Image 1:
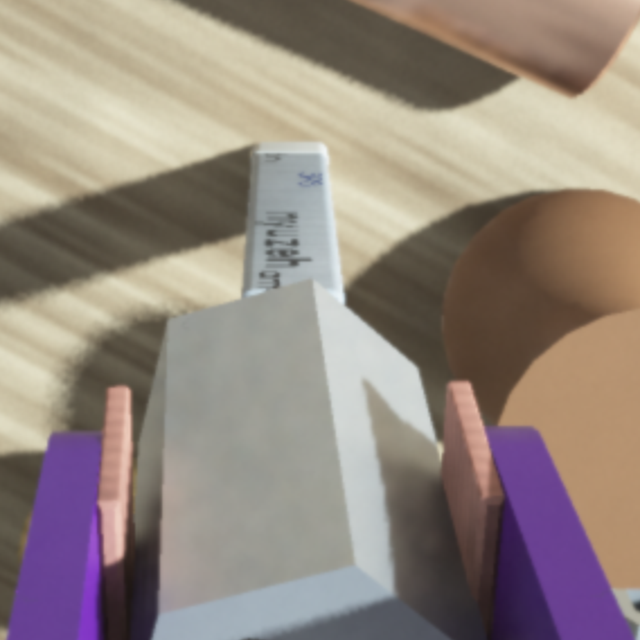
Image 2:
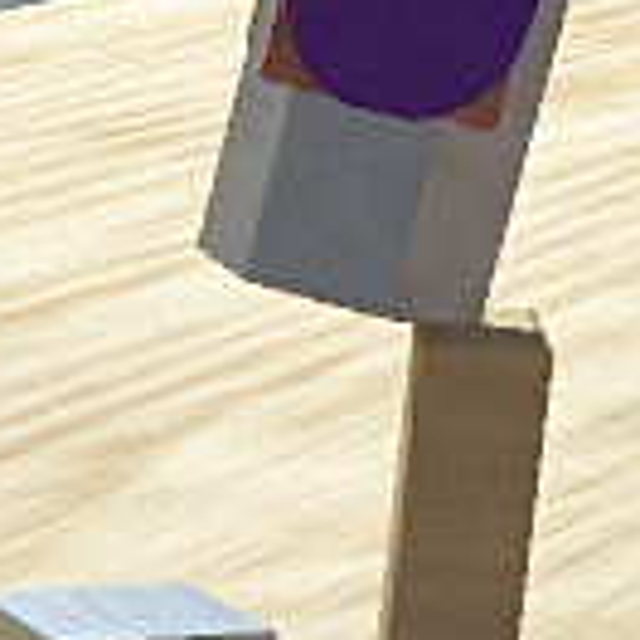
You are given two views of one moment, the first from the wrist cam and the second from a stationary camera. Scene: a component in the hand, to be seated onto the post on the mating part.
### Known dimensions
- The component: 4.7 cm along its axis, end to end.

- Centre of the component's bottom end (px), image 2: [336, 286]
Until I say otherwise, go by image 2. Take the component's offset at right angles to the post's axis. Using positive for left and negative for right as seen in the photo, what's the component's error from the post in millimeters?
+14.4 mm
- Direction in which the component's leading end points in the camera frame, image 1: [0.02, -0.50, 0.86]
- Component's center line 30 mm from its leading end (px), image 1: [291, 585]
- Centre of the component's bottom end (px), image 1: [275, 404]
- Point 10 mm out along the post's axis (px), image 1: [296, 574]
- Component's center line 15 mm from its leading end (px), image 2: [375, 138]
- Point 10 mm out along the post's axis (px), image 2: [497, 215]
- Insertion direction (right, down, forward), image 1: [0.07, -0.37, 0.93]
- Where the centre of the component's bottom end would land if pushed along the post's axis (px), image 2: [333, 307]
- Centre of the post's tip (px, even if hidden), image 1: [295, 530]
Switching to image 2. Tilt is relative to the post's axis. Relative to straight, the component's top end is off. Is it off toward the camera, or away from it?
away
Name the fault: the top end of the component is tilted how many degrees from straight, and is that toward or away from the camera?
4 degrees away from the camera
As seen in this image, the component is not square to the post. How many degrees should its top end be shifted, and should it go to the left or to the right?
8 degrees, to the left
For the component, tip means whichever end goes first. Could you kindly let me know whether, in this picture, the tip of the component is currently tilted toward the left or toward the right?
The tip is tilted toward the left.
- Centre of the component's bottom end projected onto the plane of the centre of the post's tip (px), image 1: [275, 397]
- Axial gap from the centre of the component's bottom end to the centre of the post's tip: 2.1 mm
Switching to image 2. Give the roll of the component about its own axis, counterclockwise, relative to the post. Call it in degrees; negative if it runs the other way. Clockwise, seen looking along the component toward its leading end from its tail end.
-13
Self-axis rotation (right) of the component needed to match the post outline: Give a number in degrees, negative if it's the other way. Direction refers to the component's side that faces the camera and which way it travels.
13
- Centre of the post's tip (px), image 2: [485, 315]
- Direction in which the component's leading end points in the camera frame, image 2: [-0.20, 0.95, 0.23]
